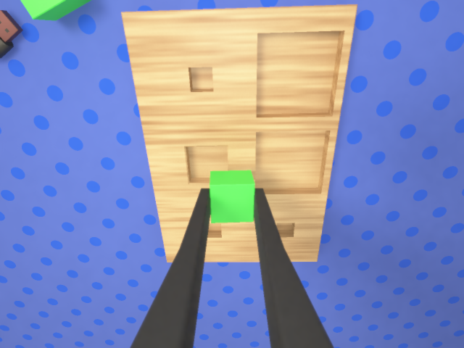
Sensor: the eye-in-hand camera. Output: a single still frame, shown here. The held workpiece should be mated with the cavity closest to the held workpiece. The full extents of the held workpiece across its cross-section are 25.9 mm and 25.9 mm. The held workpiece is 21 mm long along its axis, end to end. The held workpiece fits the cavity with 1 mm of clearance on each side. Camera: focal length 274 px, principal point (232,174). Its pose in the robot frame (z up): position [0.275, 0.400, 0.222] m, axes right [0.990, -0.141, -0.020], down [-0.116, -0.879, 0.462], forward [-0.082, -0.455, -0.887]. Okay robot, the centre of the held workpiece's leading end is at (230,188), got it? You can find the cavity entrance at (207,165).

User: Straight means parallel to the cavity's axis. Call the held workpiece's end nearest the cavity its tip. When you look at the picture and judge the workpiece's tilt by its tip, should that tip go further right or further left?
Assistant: The tip should go further right.
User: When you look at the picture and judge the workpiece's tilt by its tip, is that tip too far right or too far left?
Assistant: The tip is too far left.
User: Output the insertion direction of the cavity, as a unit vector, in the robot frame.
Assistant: [0.00, 0.00, -1.00]
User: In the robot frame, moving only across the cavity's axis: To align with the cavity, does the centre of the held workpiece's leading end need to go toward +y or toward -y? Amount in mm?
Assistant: +y, 12 mm
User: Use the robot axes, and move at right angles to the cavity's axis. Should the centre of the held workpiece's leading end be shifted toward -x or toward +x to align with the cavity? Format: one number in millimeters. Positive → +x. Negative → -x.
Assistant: -15
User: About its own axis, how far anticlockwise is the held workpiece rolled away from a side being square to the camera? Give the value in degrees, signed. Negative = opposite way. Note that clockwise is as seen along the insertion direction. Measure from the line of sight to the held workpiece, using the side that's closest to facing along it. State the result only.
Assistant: -5
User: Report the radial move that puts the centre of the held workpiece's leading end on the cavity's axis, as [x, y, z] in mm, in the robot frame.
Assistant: [-14.7, 11.8, 0.0]
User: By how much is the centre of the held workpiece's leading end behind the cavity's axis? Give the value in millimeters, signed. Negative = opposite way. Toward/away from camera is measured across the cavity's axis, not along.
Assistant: +7
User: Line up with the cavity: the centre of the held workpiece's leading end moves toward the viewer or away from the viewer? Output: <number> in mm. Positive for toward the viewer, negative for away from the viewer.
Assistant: +7
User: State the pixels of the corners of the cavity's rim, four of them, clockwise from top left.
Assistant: (185,147), (227,146), (228,183), (189,183)
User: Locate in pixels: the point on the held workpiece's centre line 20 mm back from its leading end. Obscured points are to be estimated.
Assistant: (232,203)
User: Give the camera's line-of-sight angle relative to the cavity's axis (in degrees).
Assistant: 27°
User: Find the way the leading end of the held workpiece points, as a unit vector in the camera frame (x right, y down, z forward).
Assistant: [-0.05, -0.41, 0.91]
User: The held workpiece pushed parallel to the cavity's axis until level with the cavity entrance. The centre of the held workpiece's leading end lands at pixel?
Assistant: (231,178)
